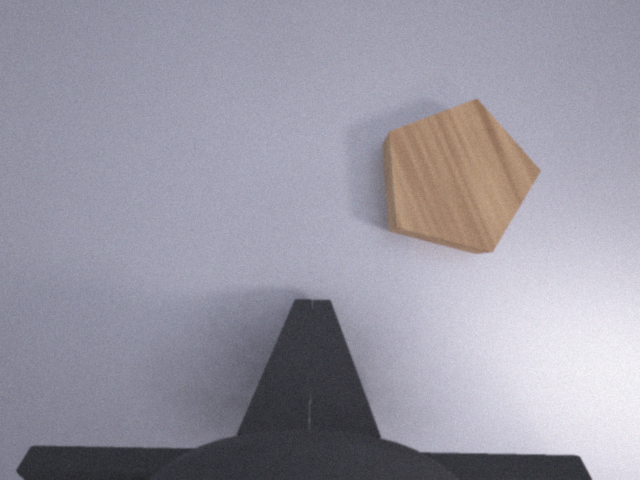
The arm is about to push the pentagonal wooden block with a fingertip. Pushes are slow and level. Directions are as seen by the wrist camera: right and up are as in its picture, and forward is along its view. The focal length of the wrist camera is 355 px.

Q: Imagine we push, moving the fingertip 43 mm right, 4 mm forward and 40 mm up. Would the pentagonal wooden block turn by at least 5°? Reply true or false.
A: false
